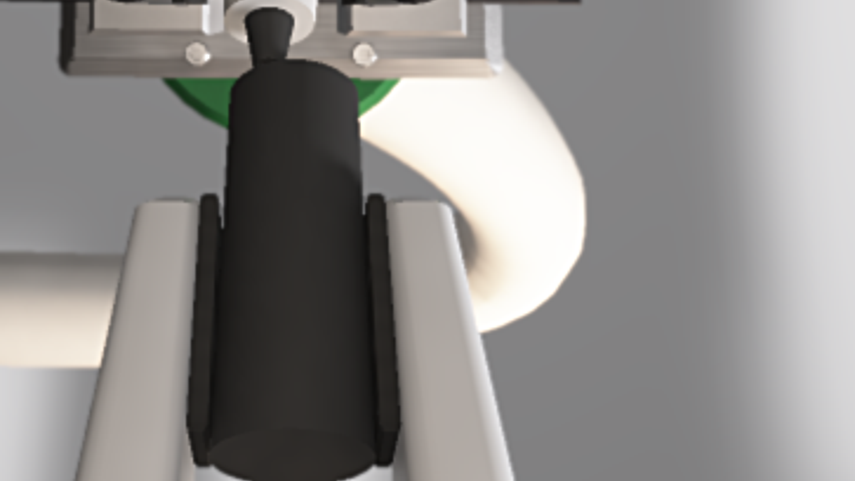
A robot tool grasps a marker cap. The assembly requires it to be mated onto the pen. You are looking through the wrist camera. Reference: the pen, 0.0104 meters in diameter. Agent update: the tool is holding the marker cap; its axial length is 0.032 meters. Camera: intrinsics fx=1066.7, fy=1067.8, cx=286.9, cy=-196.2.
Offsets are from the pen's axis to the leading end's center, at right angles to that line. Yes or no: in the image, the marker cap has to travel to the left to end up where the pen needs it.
Yes
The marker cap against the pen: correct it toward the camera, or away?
toward the camera
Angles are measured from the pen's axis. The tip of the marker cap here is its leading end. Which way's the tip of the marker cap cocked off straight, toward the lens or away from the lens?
Away
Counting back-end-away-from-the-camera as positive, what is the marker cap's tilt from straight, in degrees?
-3 degrees
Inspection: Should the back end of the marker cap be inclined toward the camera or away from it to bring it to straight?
The back end should be inclined 3° away from the camera.
